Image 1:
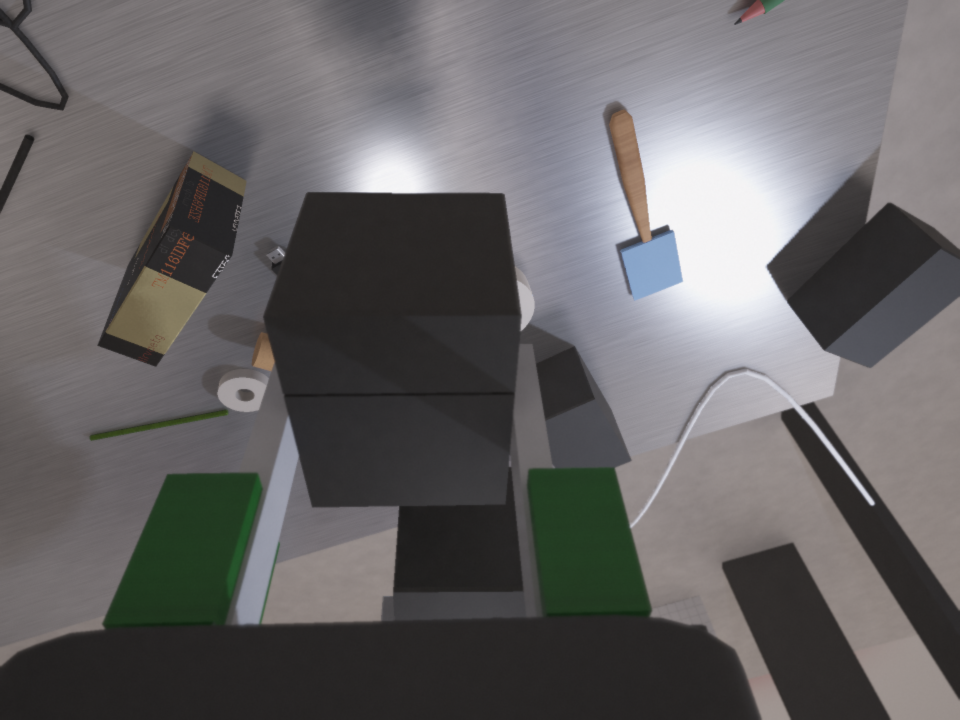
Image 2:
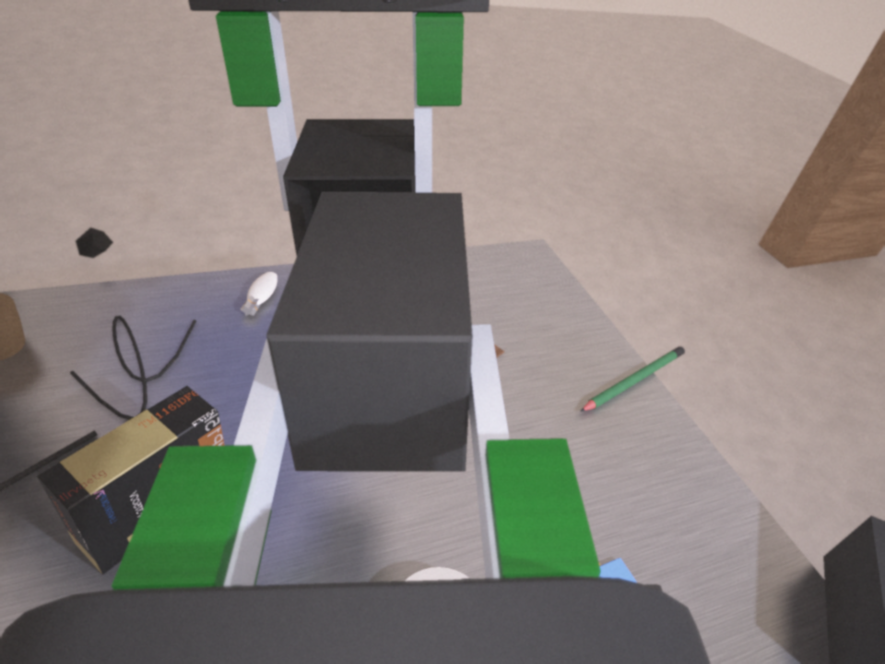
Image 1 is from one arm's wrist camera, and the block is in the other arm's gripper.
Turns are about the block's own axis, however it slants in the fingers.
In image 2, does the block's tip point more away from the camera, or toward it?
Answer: Away
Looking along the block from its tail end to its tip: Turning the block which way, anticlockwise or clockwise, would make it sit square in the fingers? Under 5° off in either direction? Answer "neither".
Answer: neither
